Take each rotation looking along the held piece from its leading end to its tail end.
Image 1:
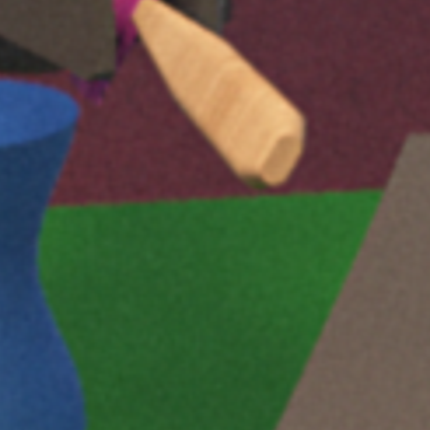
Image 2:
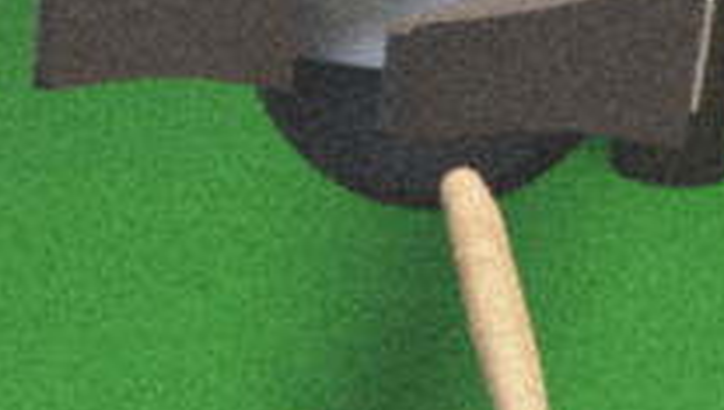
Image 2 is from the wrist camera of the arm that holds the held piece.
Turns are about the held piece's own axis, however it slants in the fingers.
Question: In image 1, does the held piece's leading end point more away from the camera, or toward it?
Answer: Toward
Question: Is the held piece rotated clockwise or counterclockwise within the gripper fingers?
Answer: Clockwise
